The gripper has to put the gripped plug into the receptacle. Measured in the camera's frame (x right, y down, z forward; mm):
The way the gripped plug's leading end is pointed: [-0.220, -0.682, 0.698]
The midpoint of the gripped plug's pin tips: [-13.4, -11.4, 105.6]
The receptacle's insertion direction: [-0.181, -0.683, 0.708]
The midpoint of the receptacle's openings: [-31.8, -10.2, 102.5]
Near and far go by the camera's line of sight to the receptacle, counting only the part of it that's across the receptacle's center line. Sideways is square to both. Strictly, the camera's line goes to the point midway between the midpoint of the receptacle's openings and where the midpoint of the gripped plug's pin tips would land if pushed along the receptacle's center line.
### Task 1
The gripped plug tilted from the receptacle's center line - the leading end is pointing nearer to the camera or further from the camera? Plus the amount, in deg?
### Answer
0 degrees
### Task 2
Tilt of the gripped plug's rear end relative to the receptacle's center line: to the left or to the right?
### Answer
right
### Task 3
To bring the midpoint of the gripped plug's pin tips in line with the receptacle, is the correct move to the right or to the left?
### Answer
left
